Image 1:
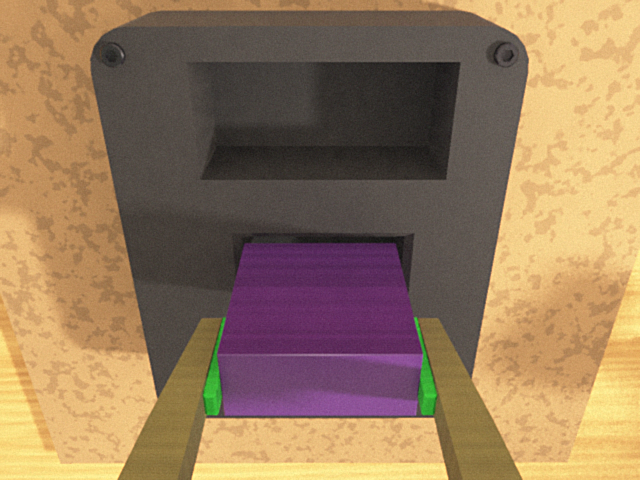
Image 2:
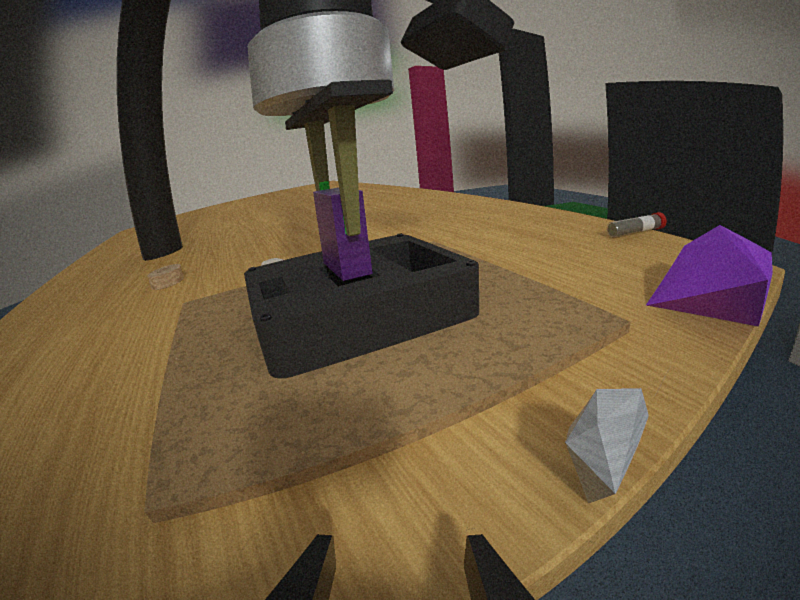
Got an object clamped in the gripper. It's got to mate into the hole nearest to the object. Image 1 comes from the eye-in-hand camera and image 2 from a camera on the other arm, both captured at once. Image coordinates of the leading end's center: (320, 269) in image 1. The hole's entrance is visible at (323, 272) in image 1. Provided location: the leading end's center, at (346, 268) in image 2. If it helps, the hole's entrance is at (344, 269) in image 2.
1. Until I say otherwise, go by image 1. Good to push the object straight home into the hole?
Yes. It's lined up and straight, so guide it straight in.
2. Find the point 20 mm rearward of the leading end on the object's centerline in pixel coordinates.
(320, 317)
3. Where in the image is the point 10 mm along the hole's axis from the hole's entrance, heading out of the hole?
(323, 295)
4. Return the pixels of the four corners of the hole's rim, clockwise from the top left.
(240, 240), (405, 240), (400, 302), (245, 302)
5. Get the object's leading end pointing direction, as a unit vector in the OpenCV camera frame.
[0.00, -0.48, 0.88]
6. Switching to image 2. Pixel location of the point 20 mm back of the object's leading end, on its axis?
(341, 231)
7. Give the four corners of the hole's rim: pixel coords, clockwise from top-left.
(318, 264), (349, 257), (375, 275), (339, 284)
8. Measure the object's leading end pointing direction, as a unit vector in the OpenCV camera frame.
[0.09, 0.92, 0.39]
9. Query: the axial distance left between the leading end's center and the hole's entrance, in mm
0.3 mm
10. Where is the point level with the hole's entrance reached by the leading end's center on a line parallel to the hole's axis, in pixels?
(346, 268)
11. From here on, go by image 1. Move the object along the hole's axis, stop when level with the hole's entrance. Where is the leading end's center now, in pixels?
(319, 268)
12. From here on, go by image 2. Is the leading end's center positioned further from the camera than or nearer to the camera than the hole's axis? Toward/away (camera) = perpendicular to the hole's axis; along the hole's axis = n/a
Further
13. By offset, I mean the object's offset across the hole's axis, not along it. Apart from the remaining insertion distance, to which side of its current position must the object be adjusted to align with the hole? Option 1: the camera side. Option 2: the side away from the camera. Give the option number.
1
